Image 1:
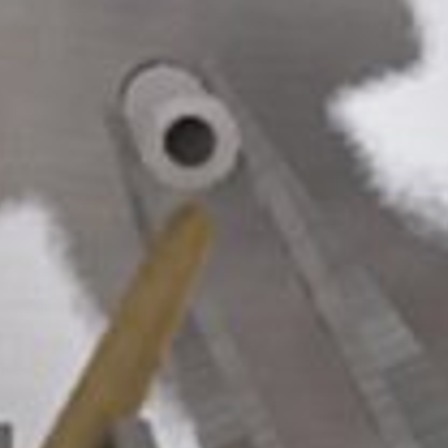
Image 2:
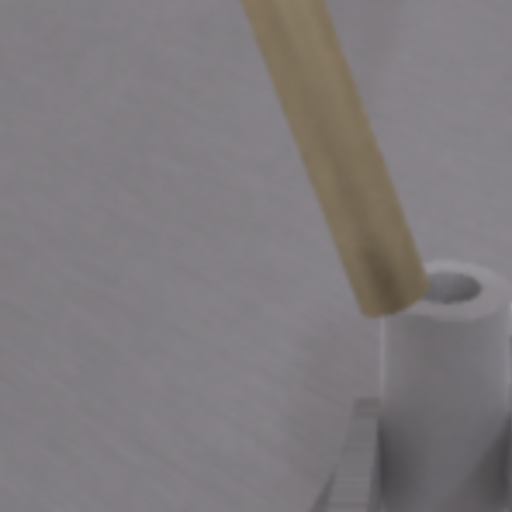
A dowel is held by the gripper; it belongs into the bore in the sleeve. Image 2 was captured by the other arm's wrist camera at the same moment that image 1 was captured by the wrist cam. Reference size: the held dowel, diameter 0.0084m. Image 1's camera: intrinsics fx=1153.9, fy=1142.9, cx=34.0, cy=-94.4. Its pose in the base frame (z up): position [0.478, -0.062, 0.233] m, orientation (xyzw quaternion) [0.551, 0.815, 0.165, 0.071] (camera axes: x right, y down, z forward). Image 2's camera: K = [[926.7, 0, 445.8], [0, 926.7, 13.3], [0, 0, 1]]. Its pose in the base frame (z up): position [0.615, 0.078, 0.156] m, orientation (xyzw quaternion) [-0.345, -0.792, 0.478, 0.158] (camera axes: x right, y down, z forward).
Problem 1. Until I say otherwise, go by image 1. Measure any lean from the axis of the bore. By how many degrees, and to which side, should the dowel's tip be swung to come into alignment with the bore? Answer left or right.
18 degrees, left
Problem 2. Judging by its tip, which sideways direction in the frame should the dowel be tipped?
Left
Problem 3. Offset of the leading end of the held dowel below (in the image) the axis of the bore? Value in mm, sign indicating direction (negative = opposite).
+13.3
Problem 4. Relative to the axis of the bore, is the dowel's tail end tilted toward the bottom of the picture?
yes
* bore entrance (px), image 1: [189, 141]
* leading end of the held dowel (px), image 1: [191, 227]
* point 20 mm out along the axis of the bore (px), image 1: [208, 166]
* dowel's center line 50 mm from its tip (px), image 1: [116, 381]
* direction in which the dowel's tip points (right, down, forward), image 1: [0.31, -0.12, 0.94]
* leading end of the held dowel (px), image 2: [395, 296]
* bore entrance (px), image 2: [446, 287]
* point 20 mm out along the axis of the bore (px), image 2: [448, 134]
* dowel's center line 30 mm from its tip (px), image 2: [301, 50]
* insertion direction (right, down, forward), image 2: [-0.01, 0.99, 0.15]
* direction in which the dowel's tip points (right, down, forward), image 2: [0.33, 0.93, 0.13]
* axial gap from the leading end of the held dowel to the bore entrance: 4.4 mm
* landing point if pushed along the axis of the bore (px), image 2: [395, 333]
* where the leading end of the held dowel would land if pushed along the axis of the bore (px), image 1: [187, 220]
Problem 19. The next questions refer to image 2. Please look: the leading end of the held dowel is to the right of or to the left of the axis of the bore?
left
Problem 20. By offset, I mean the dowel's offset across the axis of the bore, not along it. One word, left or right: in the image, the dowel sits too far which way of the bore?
left
